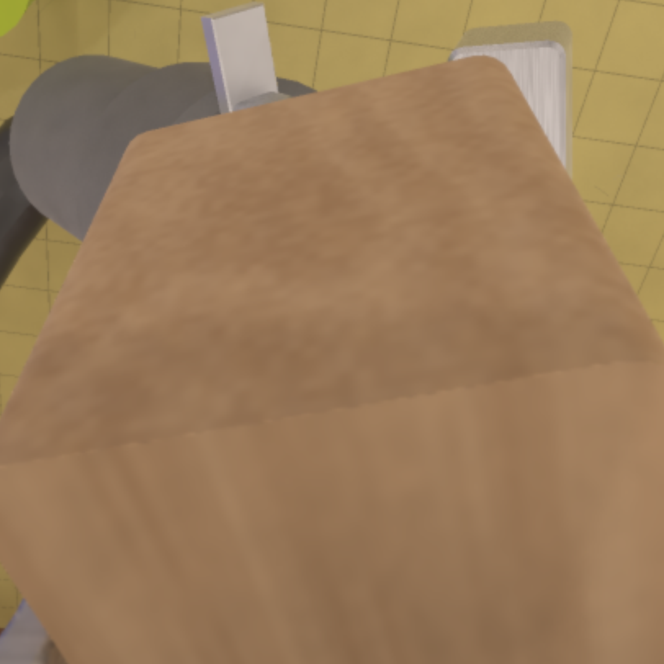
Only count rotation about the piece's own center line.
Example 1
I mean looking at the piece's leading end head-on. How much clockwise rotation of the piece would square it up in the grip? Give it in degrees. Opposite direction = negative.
-12.3
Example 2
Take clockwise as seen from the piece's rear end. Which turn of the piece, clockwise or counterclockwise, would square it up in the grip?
clockwise
